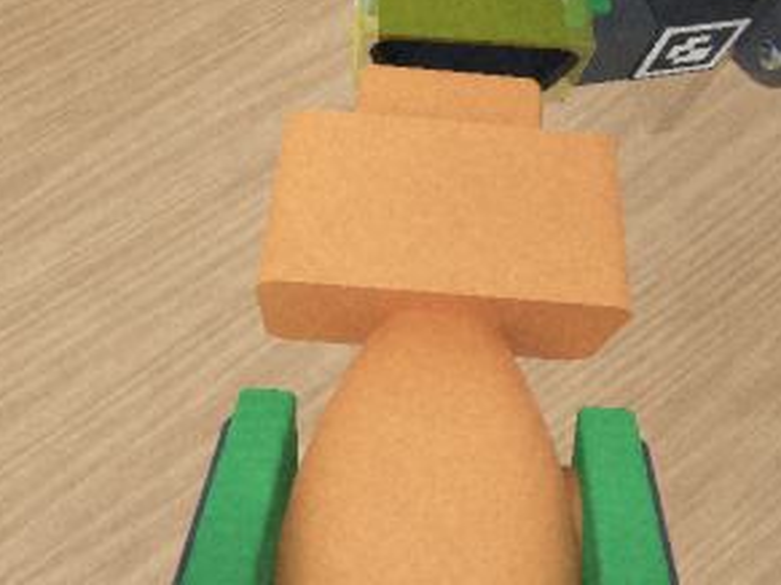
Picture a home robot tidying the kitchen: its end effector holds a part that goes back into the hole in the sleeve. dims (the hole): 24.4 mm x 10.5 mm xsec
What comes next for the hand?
Tilt the part's back end 4.3° right, pivoting on its tip. Twist it 3.6° clockwise, as seen from its back end. Shift the part 2.9 mm right. Then push it straight in.
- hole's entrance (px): (471, 70)
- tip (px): (448, 87)
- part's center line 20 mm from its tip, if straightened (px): (454, 251)
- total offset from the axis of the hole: 3.0 mm
